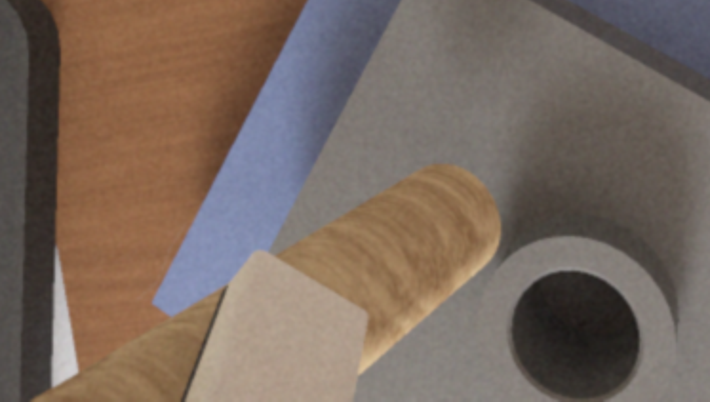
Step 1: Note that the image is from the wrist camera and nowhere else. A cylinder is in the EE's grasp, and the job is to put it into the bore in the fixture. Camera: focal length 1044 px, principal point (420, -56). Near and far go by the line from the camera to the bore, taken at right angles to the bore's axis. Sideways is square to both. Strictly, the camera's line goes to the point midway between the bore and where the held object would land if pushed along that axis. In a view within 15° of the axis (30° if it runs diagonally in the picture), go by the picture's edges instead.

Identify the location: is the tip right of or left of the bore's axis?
left
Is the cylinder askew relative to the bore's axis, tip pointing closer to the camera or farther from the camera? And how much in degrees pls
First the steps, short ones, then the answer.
Tip at (448, 219)
20 mm back along its center line: (380, 267)
If it were straight, that would be at (411, 257)
The difference has a component of 27.4 px farther from the camera
At about 7.43 px/mm, that's 27.4 / 7.43 = 3.7 mm
Its back end leans asin(3.7 / 20) = 11° that way, so its tip points closer to the camera
Answer: closer, 11°
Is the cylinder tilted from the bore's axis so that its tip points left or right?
right
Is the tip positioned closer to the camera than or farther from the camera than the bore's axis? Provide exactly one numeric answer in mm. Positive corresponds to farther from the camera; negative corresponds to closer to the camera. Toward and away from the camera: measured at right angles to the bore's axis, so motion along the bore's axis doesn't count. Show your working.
Tip at (448, 219), bore at (574, 335)
Gap along the axis ≈ 4.0 mm
Pushed straight in, it lands at (454, 212)
Its miss has a component of 37.2 px closer to the camera
Scale that way ≈ 6.51 px/mm
Offset = 37.2 / 6.51 = 5.7 mm
Answer: -5.7
